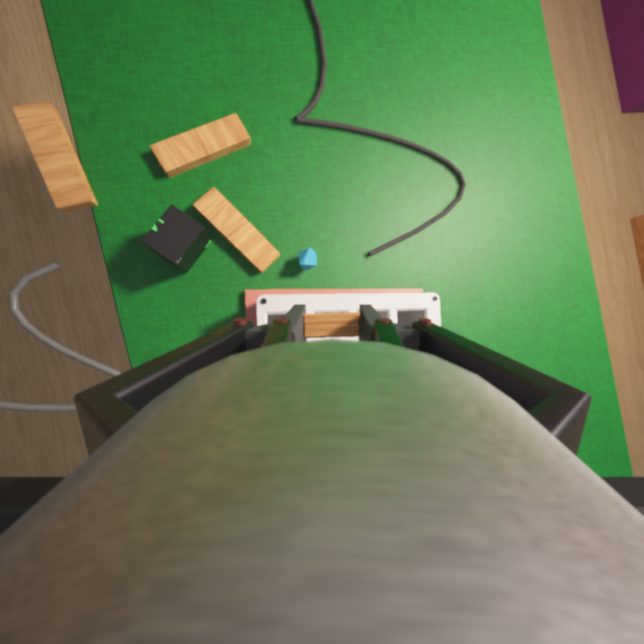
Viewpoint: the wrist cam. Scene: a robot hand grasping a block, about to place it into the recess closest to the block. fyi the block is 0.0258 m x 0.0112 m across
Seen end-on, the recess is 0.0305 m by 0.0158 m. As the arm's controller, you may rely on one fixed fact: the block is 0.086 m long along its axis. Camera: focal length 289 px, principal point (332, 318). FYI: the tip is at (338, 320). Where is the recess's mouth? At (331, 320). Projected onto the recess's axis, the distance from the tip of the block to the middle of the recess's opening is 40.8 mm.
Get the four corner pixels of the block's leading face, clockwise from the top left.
(322, 314), (354, 313), (354, 325), (322, 326)

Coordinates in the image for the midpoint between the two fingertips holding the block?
(332, 324)

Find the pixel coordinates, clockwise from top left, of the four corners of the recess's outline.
(314, 312), (347, 311), (348, 329), (314, 330)

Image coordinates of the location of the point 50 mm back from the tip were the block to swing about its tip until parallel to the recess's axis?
(362, 317)

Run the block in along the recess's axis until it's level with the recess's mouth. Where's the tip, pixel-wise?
(325, 321)

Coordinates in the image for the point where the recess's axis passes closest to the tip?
(345, 319)

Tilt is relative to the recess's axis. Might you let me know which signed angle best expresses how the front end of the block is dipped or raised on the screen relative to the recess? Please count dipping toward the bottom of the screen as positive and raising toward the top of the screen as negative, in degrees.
-3°

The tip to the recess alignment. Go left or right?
Right

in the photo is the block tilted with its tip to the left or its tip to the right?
right
